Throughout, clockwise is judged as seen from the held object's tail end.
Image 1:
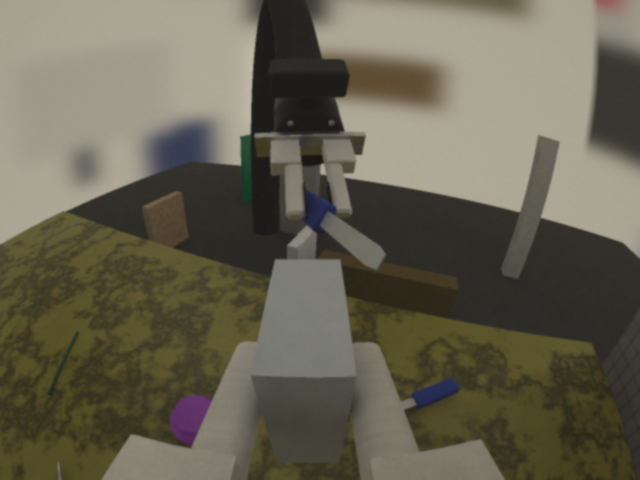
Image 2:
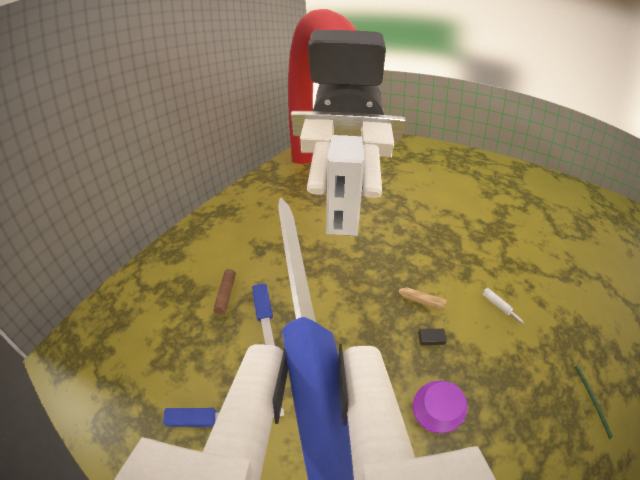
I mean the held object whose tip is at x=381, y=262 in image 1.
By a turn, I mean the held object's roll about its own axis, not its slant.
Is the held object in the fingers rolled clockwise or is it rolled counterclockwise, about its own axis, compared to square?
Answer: counterclockwise
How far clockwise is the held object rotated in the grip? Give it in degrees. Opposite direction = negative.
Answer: -31
